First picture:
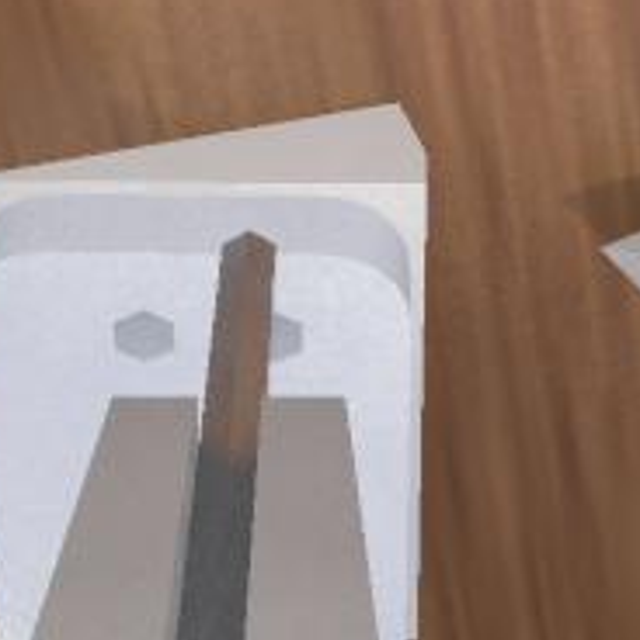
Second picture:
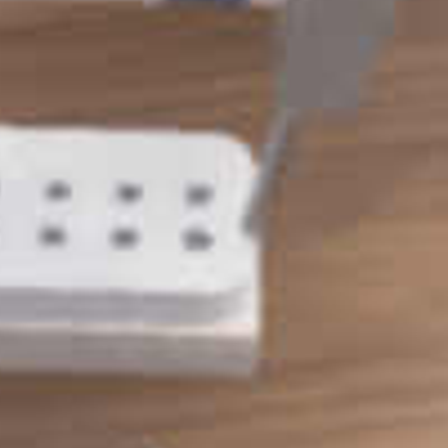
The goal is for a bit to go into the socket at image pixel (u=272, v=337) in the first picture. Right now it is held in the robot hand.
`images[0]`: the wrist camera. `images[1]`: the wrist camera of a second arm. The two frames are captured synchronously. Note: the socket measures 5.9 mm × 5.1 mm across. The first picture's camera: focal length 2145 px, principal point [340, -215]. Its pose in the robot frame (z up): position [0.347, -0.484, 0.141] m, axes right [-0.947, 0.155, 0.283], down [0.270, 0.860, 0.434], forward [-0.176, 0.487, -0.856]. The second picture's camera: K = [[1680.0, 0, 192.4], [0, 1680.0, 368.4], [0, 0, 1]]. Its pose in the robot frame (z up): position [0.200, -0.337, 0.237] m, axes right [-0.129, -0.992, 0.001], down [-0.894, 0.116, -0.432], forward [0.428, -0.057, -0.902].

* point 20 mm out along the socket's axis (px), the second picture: [197, 143]
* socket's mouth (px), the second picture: [195, 240]
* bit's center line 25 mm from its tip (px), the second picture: [295, 113]
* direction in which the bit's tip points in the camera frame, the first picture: [0.00, -0.25, 0.97]
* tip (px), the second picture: [253, 231]
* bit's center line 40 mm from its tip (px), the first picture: [224, 542]
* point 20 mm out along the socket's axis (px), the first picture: [262, 514]
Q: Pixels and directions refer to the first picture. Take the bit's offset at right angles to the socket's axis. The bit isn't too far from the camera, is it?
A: No, it isn't.
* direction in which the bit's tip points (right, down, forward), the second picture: [-0.22, 0.65, 0.73]
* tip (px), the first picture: [249, 256]
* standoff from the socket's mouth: 0.6 mm
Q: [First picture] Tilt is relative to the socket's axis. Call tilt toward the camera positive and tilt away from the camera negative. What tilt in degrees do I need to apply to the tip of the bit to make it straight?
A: +12°
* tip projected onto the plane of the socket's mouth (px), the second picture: [253, 234]
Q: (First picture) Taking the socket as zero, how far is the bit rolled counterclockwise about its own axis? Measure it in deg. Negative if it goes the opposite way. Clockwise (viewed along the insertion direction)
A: 0
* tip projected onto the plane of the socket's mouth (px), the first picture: [249, 251]
